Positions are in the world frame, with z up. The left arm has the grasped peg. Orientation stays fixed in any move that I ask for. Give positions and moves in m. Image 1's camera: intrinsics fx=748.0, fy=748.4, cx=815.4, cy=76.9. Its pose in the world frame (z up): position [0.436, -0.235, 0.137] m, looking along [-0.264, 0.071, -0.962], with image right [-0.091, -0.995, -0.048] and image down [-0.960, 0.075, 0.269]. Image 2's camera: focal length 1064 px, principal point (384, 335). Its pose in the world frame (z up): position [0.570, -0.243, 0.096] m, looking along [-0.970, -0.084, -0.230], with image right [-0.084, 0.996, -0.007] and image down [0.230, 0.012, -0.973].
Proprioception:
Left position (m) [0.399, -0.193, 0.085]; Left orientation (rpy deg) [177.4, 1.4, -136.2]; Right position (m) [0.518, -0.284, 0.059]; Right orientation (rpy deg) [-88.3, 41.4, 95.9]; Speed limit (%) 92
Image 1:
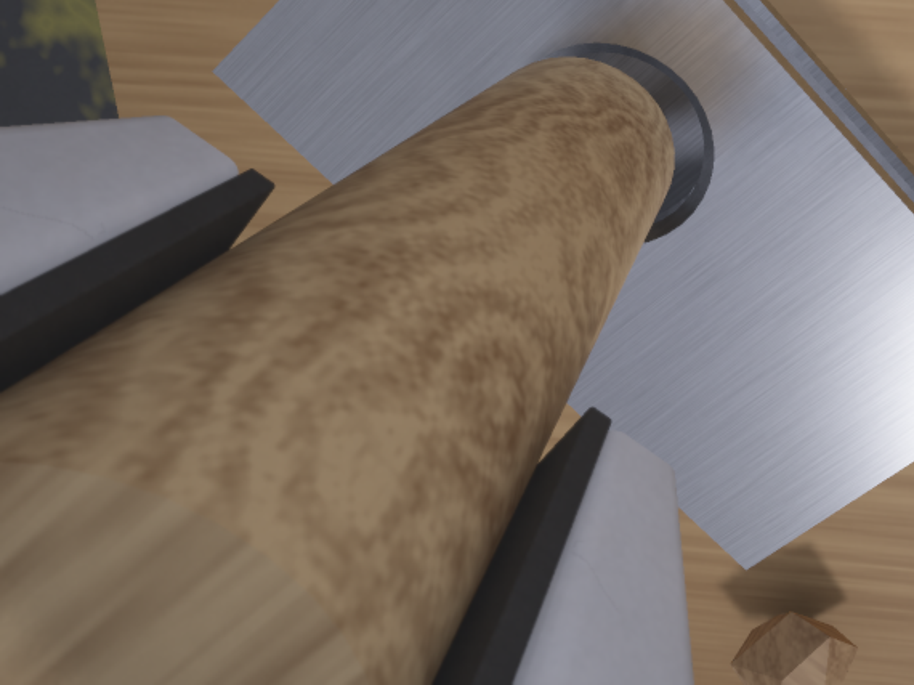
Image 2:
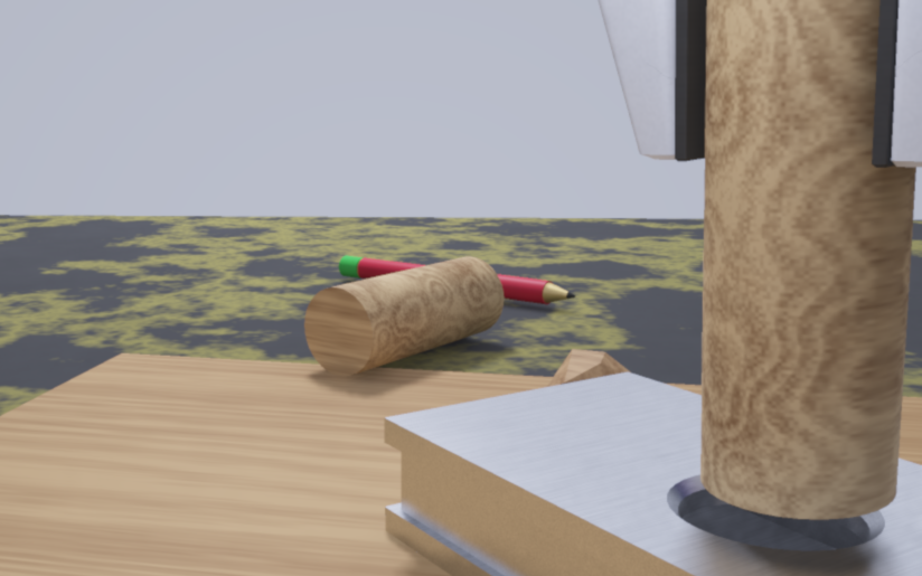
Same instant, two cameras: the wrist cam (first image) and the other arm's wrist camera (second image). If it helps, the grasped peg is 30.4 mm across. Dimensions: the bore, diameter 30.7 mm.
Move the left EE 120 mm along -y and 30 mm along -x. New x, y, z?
[0.369, -0.313, 0.085]

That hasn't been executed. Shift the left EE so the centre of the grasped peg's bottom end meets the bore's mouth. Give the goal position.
[0.398, -0.196, 0.080]
